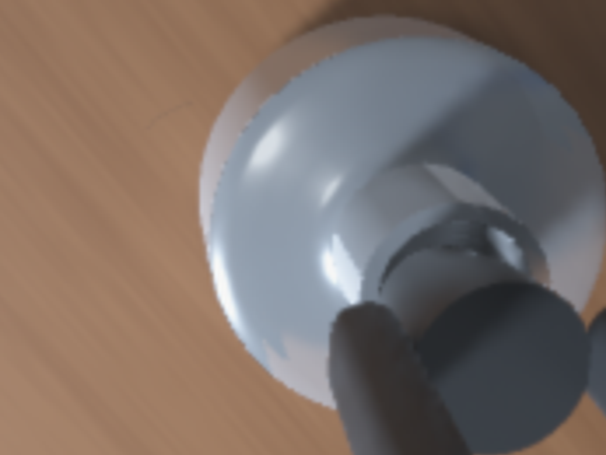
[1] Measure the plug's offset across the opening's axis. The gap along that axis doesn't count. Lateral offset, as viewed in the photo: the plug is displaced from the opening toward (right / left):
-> Left
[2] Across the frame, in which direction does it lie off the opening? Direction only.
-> left
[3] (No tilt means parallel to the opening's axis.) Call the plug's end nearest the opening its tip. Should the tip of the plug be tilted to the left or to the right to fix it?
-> The tip should be tilted to the right.
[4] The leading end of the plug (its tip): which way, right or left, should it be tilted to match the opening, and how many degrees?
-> Right, 5°
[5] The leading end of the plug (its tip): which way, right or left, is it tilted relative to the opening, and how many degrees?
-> Left, 5°
